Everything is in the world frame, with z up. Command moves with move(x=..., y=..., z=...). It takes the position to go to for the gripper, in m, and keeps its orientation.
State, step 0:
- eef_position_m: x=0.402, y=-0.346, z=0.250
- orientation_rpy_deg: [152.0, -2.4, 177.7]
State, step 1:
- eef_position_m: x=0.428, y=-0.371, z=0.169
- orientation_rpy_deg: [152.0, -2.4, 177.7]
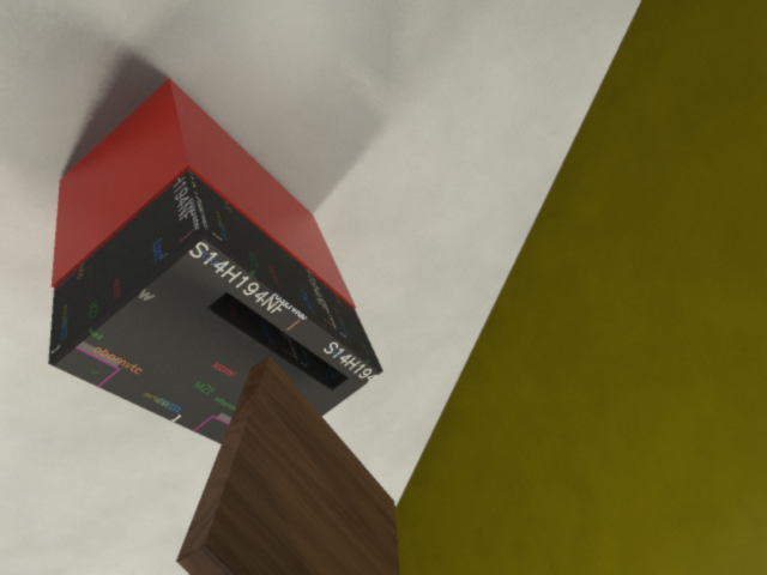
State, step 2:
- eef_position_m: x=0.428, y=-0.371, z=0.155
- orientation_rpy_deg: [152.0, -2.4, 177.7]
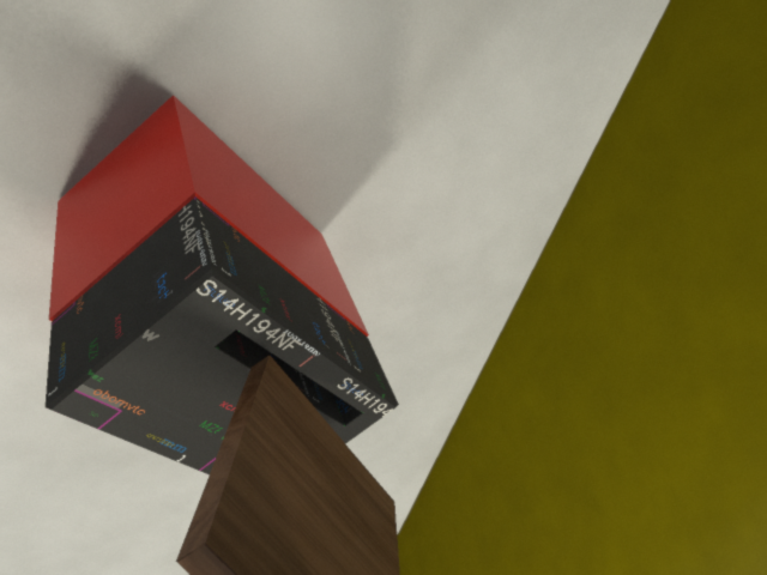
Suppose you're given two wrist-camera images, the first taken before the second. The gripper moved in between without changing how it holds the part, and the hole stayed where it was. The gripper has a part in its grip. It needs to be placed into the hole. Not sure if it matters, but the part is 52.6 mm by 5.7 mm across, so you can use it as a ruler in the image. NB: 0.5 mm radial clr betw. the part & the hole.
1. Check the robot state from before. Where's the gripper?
x=0.428, y=-0.371, z=0.155
